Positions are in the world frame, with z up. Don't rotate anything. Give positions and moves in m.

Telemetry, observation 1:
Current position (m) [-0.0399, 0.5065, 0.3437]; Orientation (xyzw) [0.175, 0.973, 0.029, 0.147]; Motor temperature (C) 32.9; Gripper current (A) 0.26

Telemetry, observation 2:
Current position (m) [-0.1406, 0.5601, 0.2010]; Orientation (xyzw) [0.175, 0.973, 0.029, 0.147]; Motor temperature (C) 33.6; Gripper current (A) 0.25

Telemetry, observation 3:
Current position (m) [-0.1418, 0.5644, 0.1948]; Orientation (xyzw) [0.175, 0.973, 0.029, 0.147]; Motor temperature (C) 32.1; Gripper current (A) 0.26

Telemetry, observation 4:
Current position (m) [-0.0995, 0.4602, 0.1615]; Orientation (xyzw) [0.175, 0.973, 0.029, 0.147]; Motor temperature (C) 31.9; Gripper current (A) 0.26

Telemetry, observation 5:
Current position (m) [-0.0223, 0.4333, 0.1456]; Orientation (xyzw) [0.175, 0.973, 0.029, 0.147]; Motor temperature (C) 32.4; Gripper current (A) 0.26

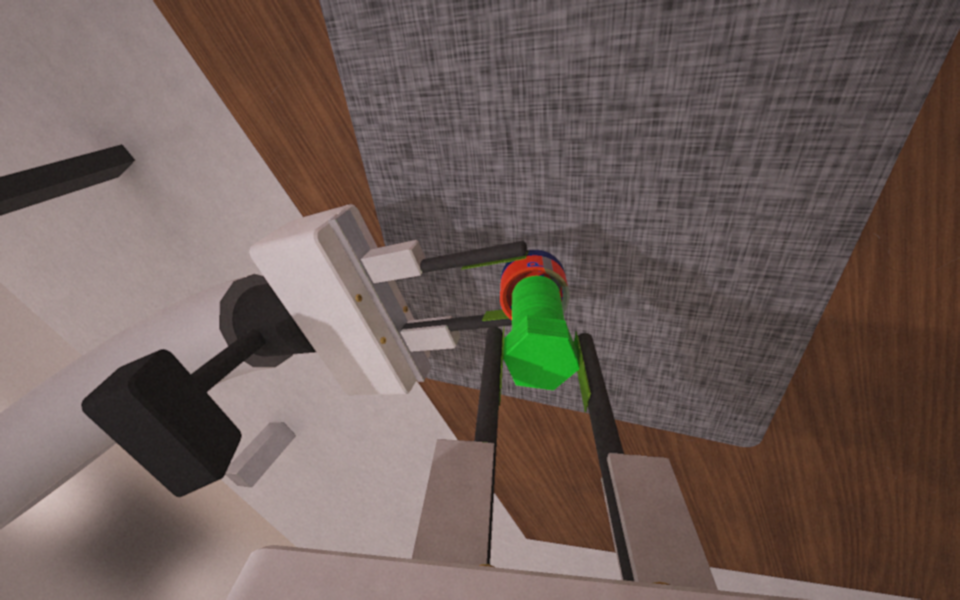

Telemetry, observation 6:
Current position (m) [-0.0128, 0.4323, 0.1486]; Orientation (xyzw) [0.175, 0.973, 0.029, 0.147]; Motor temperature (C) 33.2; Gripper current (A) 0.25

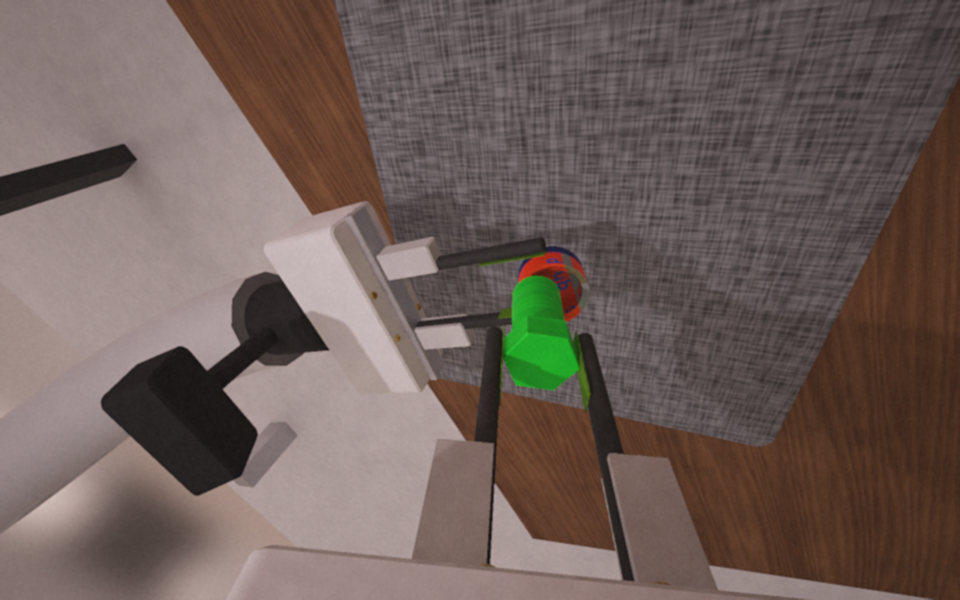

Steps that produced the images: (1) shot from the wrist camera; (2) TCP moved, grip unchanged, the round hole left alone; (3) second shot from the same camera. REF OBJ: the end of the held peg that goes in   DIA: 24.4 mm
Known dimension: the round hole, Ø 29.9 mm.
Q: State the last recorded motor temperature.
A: 33.2 C
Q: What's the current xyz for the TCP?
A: [-0.0128, 0.4323, 0.1486]
